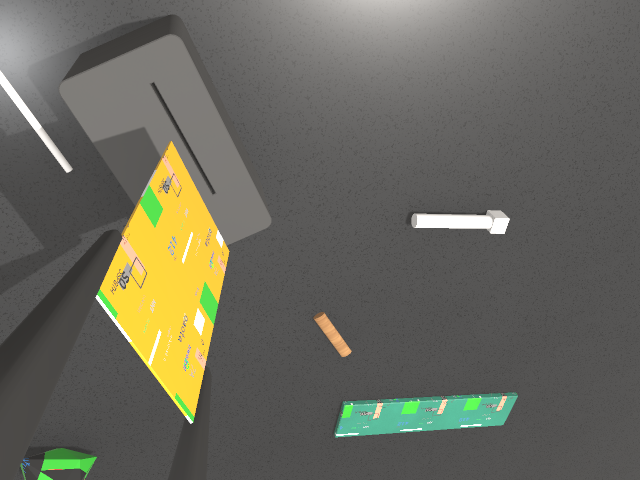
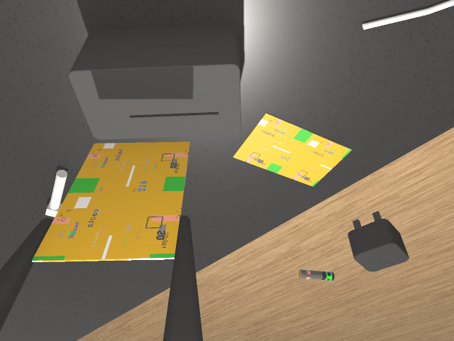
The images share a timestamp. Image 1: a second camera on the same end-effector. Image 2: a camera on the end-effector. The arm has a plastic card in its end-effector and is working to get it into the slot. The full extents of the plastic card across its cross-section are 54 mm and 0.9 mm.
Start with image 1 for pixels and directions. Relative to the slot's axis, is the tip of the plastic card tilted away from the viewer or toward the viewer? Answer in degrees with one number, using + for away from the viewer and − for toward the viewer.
-4
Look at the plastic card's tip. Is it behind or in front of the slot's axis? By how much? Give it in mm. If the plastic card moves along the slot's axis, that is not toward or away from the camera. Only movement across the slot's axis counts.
Behind, 14.6 mm
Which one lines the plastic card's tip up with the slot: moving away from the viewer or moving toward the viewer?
Toward
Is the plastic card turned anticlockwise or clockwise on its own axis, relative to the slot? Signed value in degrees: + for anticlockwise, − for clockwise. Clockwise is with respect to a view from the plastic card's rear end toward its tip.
-2
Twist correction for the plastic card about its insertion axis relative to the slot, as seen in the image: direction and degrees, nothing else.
counterclockwise 2°
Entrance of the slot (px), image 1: x=185, y=142
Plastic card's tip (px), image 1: x=201, y=200
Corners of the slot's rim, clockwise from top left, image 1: x=151, y=85, x=154, y=84, x=215, y=192, x=211, y=193
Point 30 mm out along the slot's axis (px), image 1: x=185, y=171
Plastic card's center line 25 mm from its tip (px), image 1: x=189, y=235
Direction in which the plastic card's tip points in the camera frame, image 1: [-0.02, -0.57, 0.82]
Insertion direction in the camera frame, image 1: [-0.22, -0.52, 0.83]
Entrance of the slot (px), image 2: x=174, y=115
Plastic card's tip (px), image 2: x=142, y=143
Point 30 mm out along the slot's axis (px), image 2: x=169, y=149
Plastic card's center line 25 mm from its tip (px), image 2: x=134, y=168
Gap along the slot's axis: 25.4 mm
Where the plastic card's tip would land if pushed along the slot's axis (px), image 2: x=148, y=114
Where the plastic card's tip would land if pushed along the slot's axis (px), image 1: x=199, y=173
